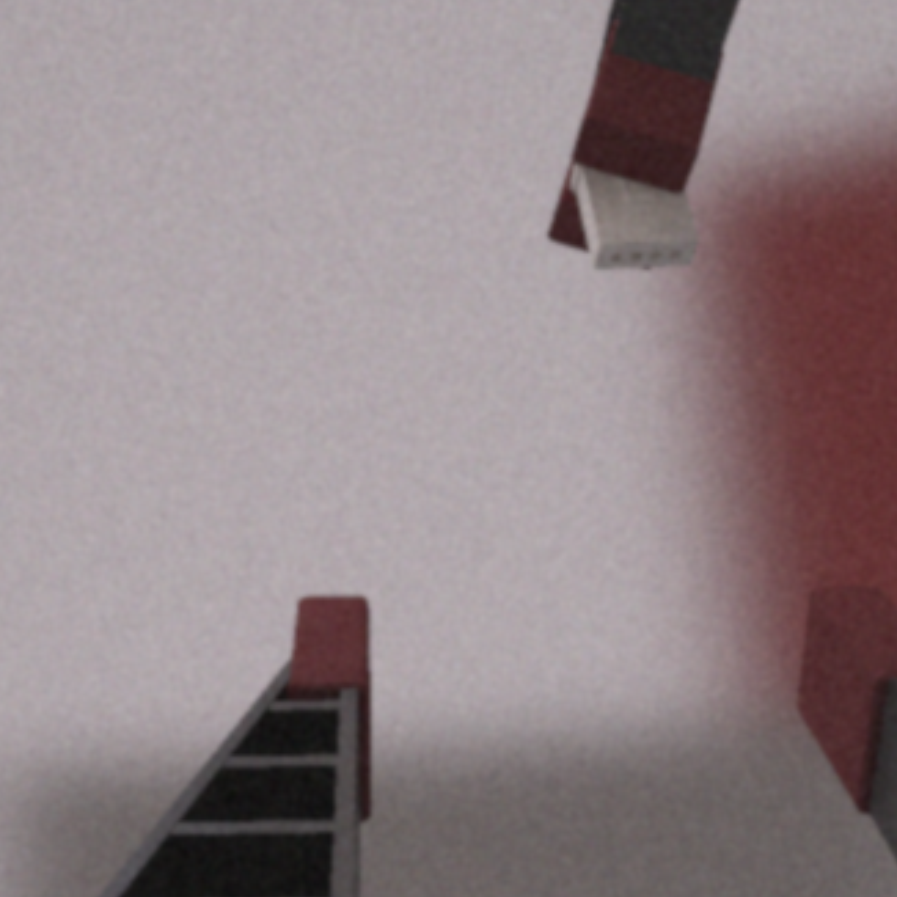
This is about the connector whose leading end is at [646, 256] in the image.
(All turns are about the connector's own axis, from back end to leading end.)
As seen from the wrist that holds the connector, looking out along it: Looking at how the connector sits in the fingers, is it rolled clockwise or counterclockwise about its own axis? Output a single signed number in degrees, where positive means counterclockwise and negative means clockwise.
-4.4

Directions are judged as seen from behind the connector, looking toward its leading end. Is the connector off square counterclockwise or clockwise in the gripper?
clockwise
